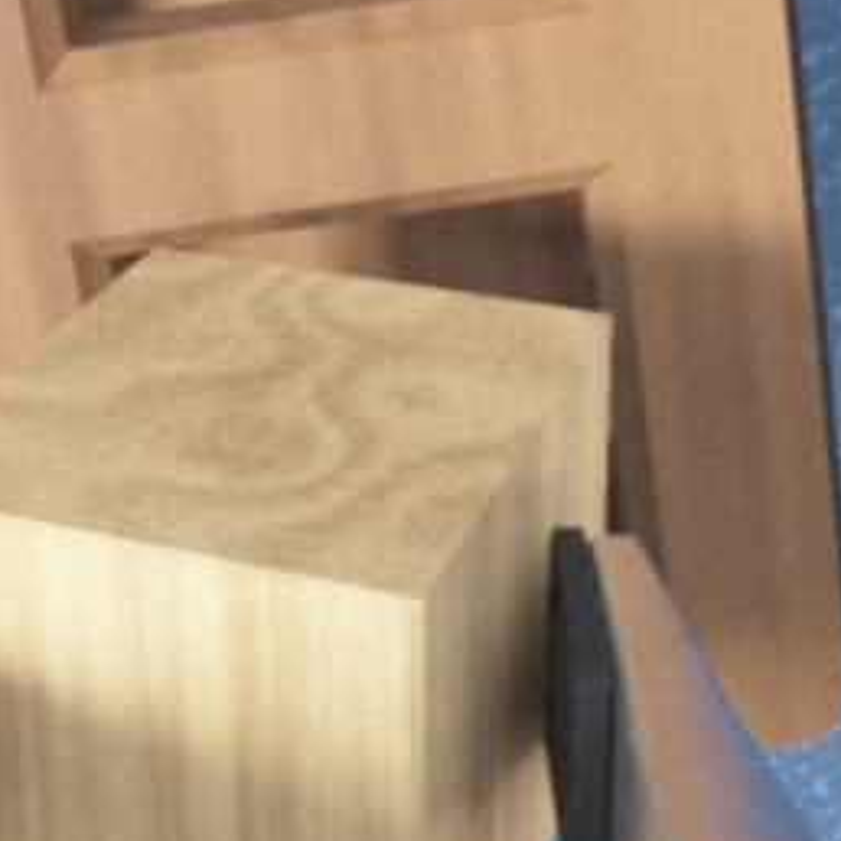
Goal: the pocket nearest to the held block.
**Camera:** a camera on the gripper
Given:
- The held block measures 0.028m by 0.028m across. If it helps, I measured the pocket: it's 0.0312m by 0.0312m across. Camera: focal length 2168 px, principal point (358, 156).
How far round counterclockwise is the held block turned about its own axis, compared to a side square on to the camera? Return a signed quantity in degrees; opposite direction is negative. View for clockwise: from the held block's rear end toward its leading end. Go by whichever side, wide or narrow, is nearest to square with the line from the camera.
32
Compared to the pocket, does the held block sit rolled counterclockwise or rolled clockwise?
Clockwise
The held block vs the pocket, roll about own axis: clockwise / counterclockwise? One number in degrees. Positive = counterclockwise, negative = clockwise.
-9
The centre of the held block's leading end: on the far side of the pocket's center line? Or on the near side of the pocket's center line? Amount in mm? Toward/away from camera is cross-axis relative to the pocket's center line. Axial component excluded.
Near side, 3 mm
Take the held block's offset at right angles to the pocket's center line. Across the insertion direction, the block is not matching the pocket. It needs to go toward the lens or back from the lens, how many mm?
Back from the lens, 3 mm.
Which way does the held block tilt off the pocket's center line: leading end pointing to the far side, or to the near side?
Near side
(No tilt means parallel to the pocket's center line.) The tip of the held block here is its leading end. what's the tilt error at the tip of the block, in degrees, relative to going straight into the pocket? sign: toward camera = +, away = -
+3°
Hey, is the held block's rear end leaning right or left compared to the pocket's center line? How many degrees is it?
Left, 22°
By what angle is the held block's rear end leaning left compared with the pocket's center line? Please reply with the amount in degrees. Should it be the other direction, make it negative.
22
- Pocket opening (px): (381, 452)
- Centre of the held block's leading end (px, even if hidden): (379, 490)
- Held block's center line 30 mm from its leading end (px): (155, 785)
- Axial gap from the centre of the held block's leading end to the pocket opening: 13 mm
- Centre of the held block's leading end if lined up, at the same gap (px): (383, 542)
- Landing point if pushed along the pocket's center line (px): (377, 403)
